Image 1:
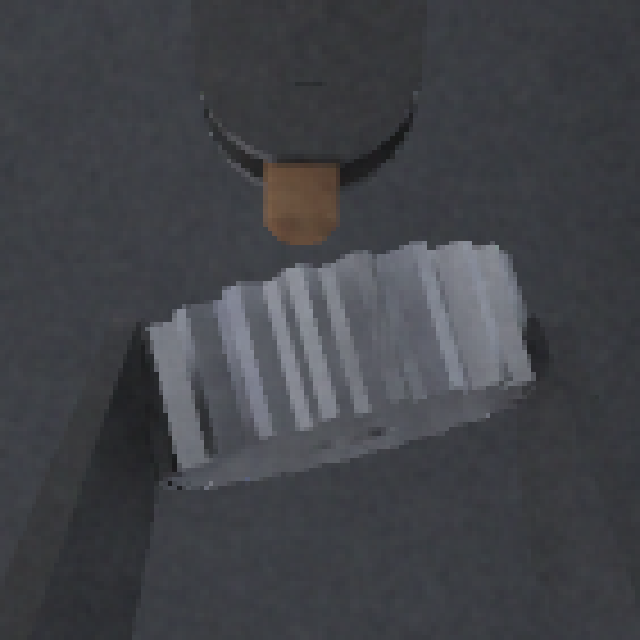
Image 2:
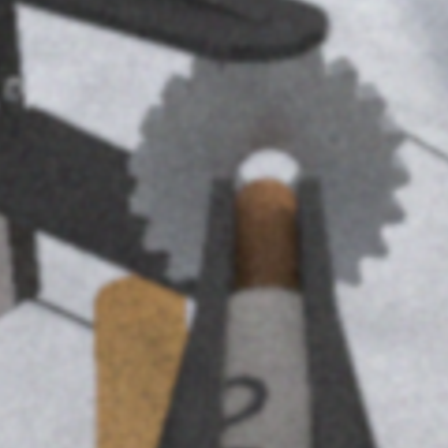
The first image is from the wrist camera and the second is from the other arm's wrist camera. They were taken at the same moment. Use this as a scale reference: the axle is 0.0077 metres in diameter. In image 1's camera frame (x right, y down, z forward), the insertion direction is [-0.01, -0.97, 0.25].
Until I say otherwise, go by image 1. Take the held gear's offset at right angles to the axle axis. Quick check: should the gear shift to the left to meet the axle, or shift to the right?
It should shift to the left.

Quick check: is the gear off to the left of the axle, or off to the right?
It's off to the right.

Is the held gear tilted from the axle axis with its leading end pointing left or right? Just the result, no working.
Left

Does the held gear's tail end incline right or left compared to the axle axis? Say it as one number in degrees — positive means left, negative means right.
-14
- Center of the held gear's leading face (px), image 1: (320, 309)
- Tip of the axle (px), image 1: (301, 239)
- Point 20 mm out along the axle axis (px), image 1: (301, 431)
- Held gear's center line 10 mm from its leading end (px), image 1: (344, 402)
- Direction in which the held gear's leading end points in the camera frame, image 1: [-0.25, -0.93, 0.25]
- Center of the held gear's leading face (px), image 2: (269, 182)
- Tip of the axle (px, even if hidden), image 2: (265, 196)
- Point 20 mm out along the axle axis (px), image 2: (265, 131)
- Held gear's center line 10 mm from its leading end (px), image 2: (268, 166)
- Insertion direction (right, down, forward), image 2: [0.00, 0.39, -0.92]
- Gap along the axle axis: 7.4 mm
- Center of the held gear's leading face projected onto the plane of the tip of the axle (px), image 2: (270, 208)
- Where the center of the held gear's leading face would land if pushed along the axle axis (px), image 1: (320, 240)
